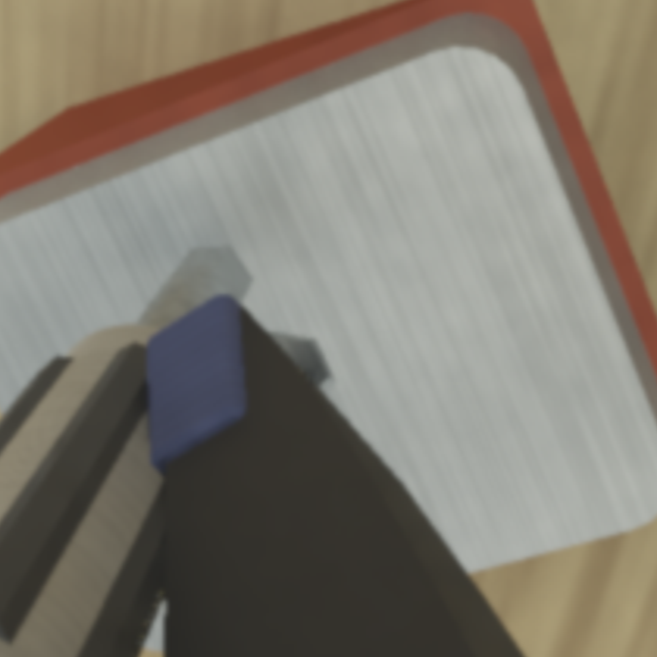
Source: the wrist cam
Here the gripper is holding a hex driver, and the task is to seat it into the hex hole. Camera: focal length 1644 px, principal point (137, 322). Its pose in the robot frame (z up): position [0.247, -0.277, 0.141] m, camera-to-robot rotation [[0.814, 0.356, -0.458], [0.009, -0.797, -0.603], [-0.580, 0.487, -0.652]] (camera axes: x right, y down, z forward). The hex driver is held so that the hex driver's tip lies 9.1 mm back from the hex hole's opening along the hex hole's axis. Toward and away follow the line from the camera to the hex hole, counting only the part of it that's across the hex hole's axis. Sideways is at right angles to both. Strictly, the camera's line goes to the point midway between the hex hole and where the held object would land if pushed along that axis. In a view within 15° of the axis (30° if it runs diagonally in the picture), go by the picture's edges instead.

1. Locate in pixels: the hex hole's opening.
(286, 374)
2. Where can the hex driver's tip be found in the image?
(214, 279)
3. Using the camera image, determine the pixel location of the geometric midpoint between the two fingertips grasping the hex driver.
(114, 446)
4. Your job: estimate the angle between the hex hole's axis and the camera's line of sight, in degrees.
26.9
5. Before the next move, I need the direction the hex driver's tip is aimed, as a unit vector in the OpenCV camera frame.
[0.20, -0.29, 0.94]
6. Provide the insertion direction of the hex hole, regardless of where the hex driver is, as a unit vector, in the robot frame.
[-0.35, -0.22, -0.91]
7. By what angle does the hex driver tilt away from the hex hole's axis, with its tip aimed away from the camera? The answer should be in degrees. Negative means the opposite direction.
7.3
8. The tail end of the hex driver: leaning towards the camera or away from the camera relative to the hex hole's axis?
towards
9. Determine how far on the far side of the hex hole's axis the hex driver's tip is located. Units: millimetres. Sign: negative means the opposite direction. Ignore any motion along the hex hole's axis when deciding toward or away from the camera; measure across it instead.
-11
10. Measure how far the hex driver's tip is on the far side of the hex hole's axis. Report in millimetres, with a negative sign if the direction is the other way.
-11
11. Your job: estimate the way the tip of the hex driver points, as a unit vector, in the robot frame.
[-0.37, -0.33, -0.87]
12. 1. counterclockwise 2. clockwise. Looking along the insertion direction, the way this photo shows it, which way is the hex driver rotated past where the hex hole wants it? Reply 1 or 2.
1
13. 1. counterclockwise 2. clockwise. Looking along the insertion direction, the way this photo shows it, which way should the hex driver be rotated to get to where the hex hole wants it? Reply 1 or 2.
2
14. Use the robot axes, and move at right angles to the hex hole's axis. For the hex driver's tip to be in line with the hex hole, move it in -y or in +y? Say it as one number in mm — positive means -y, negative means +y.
14
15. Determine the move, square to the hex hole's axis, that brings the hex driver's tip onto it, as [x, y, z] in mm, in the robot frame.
[8.5, -14.0, 0.1]
